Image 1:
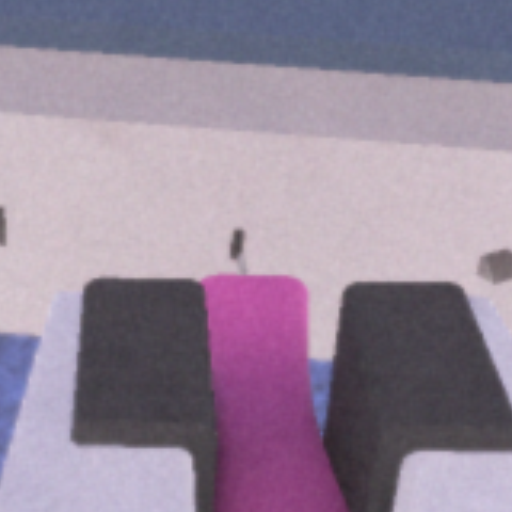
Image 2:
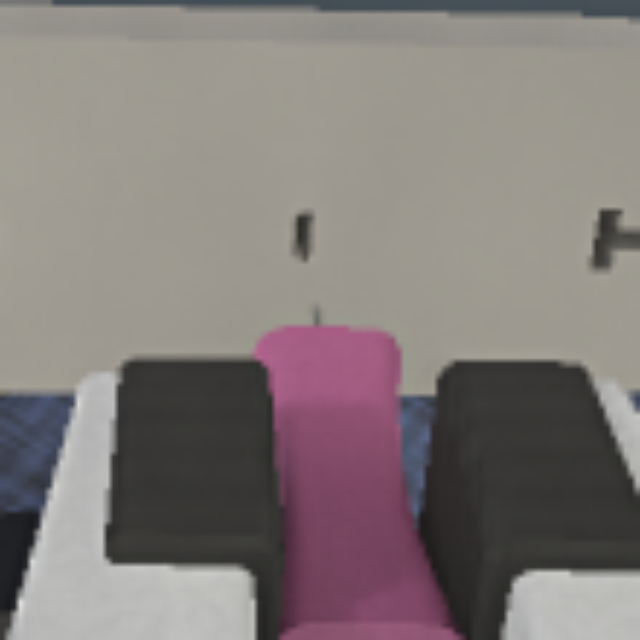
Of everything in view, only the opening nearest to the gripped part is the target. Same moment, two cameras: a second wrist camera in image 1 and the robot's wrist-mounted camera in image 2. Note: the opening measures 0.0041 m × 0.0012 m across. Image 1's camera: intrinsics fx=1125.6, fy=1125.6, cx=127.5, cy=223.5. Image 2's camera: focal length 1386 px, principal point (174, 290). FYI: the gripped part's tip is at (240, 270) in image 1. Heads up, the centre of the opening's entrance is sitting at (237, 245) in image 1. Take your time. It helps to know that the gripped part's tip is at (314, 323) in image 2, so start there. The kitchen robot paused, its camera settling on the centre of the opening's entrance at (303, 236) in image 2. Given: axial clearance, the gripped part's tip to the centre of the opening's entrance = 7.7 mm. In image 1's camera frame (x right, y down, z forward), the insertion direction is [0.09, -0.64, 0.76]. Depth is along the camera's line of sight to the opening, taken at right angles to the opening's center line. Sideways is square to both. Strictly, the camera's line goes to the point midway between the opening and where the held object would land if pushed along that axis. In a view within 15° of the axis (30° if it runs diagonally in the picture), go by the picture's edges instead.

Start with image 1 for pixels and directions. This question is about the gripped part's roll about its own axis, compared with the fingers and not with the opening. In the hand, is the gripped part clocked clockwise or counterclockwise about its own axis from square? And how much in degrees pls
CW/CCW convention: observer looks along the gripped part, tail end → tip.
0°
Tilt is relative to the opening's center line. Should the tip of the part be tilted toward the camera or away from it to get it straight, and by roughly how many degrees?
Toward the camera, 8°
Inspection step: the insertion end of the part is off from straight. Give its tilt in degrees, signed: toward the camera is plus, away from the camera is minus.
-8°
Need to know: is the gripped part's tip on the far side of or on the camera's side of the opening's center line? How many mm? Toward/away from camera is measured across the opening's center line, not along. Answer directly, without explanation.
Camera's side, 3.8 mm
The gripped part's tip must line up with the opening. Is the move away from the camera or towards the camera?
Away
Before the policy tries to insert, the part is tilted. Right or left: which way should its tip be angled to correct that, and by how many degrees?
Right, 5 degrees
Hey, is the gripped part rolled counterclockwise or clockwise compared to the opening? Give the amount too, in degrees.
Counterclockwise, 2°
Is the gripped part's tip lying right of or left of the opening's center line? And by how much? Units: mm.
Right, 0.4 mm
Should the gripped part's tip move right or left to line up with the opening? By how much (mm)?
Left, 0.4 mm
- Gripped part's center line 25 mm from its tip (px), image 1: (265, 467)
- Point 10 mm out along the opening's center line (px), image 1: (235, 317)
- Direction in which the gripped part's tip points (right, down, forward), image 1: [0.01, -0.53, 0.85]
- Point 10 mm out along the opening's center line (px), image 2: (324, 288)
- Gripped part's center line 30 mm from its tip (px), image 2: (355, 628)
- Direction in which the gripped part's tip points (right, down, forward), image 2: [0.01, -0.53, 0.85]
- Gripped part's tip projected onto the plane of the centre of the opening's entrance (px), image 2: (299, 282)
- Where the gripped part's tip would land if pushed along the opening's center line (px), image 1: (241, 215)
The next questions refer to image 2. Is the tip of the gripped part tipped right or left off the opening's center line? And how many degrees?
Right, 7°
